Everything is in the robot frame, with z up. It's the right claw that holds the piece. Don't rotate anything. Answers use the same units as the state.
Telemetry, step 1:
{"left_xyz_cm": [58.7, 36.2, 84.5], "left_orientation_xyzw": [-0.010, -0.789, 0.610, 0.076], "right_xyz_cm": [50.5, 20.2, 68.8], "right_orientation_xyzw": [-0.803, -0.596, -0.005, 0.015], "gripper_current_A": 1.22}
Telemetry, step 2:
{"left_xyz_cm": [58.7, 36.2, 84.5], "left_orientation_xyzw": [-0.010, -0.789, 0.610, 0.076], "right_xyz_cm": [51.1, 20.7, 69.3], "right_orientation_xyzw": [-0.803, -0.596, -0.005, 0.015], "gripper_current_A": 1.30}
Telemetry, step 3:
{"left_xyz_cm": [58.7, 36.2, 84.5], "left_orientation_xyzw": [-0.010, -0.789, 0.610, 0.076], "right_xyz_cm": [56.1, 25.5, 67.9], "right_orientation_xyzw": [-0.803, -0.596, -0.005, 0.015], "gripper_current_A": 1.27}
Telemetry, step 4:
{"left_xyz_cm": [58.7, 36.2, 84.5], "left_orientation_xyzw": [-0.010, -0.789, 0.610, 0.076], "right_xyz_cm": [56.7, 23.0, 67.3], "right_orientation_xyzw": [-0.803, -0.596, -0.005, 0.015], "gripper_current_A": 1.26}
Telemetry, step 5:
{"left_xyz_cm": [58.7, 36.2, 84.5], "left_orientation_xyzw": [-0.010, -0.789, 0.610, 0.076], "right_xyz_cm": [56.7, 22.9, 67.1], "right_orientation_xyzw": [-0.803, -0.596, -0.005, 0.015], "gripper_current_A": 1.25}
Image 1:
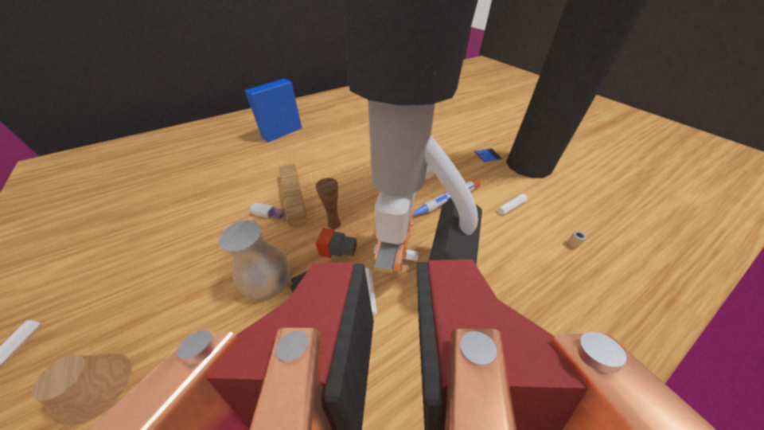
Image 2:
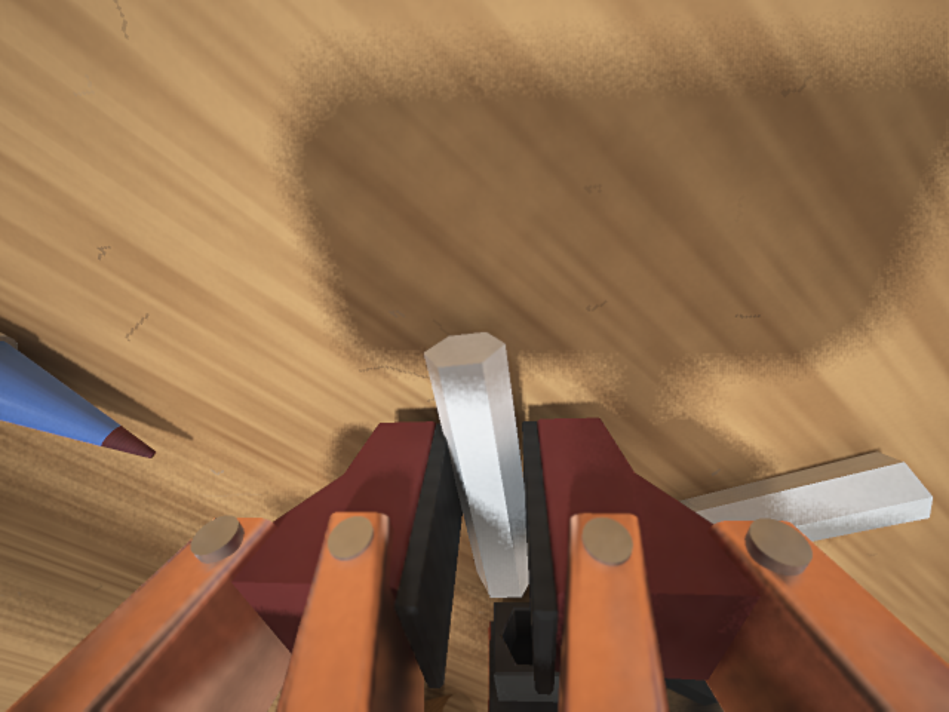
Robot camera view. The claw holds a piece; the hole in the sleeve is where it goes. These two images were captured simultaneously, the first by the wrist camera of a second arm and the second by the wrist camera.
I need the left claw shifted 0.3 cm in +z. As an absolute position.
[58.7, 36.2, 84.8]
